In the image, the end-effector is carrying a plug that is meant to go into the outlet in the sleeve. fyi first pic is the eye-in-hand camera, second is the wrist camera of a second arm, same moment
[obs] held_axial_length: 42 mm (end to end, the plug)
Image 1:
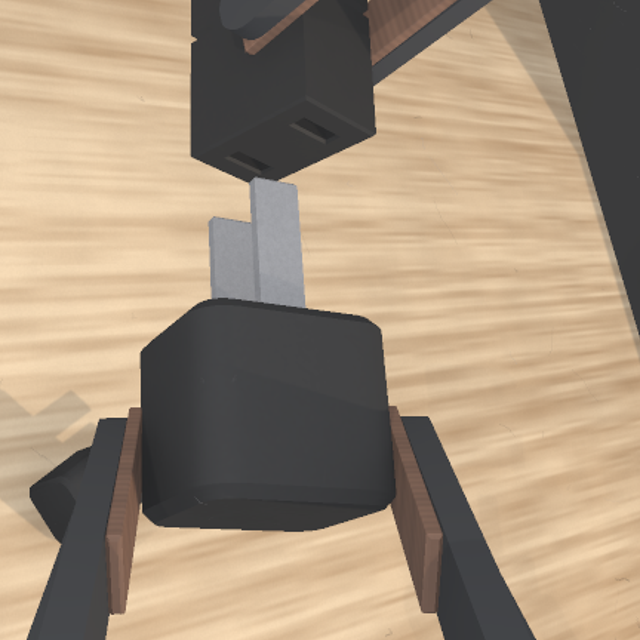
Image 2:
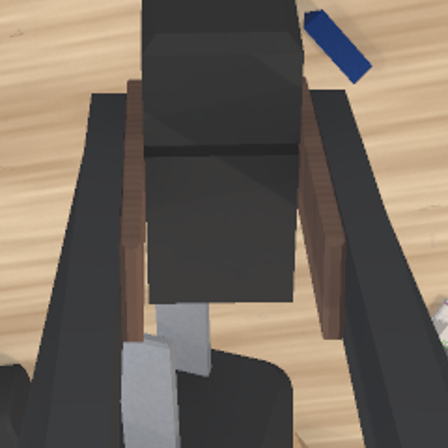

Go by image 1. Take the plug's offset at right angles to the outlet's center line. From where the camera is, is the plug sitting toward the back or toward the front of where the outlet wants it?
front
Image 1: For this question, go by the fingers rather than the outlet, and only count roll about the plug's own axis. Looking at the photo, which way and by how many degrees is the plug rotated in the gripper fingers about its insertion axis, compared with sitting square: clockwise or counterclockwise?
clockwise, 26°
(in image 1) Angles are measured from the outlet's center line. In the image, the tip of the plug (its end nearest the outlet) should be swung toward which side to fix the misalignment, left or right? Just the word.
right
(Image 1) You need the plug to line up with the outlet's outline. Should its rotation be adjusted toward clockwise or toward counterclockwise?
It should be adjusted toward clockwise.
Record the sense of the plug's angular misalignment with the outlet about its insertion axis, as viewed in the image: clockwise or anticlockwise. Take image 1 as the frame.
anticlockwise
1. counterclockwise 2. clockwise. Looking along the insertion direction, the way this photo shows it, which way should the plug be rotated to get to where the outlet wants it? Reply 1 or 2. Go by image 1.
2
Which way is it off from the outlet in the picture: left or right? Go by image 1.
Left
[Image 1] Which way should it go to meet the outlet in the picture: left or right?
Right
